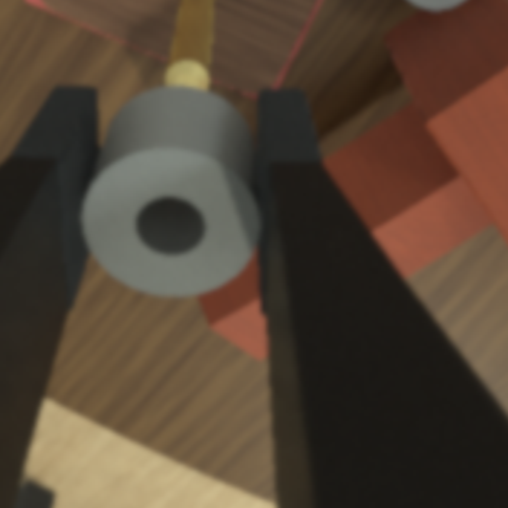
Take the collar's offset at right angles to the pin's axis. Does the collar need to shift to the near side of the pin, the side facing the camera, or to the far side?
far
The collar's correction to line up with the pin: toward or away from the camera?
Away
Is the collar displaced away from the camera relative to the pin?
No
